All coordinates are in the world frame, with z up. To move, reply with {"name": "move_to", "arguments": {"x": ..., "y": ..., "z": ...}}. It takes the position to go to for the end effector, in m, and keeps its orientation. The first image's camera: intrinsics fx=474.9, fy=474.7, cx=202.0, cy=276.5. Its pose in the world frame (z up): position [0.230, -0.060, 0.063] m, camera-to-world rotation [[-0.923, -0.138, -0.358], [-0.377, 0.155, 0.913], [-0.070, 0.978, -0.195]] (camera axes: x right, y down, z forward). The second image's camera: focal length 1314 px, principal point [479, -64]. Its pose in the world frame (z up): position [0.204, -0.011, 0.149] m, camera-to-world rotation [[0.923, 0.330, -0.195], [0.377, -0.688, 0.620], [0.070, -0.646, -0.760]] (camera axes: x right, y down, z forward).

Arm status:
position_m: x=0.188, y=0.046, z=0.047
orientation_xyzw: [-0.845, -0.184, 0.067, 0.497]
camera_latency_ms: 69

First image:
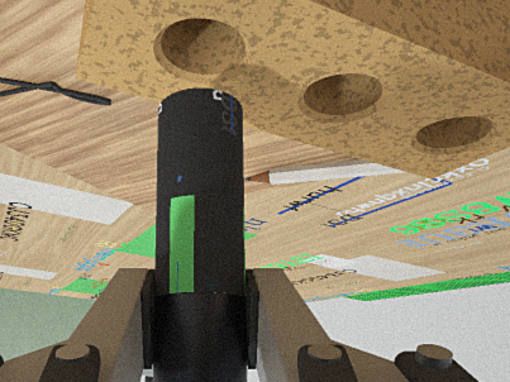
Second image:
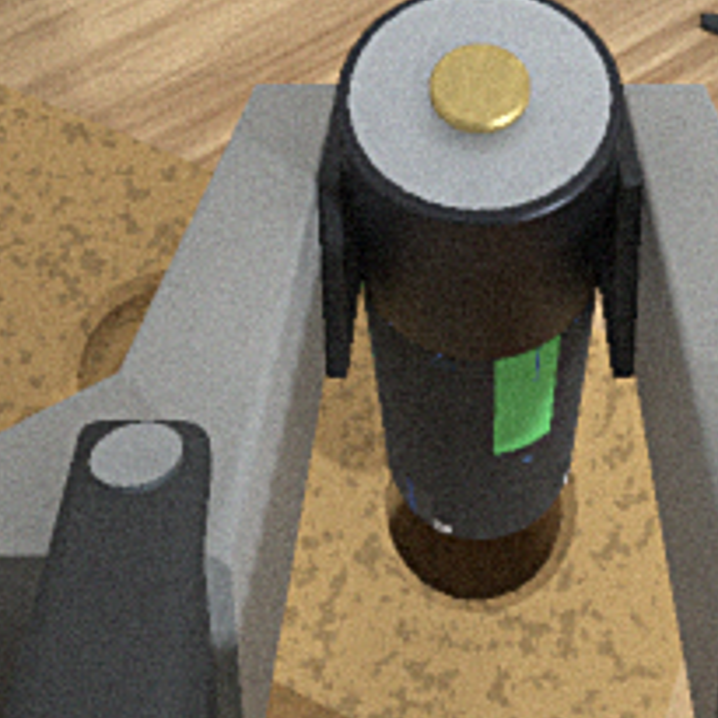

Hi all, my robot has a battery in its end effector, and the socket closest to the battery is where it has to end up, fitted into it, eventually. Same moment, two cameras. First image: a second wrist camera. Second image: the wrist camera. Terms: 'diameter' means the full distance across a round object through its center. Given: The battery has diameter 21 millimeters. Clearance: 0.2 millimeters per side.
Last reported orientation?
[-0.845, -0.184, 0.067, 0.497]
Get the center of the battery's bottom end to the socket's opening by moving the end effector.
{"name": "move_to", "arguments": {"x": 0.189, "y": 0.045, "z": 0.032}}
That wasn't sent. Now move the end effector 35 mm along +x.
{"name": "move_to", "arguments": {"x": 0.223, "y": 0.046, "z": 0.047}}
